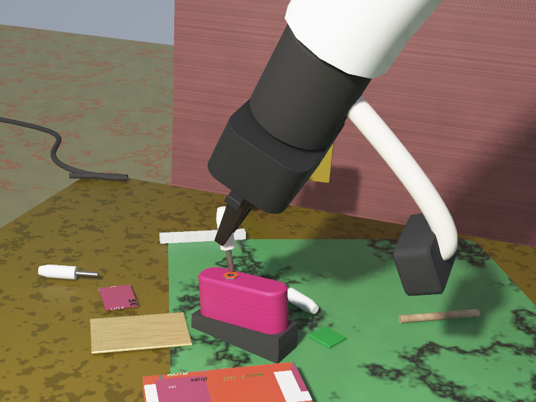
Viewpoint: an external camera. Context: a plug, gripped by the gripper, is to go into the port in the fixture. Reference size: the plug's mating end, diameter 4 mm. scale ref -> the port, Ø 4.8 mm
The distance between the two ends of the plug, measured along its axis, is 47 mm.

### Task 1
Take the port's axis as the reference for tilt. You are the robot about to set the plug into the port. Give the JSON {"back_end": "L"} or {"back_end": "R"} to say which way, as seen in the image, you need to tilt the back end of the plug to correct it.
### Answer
{"back_end": "R"}

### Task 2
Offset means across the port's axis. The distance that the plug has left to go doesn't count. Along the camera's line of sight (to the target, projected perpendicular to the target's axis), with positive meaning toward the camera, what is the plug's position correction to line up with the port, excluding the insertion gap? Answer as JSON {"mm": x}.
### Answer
{"mm": 5.1}

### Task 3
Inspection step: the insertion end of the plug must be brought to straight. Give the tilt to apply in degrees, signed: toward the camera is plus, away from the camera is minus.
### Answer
-3°

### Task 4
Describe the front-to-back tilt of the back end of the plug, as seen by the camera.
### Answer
Leaning away from the camera
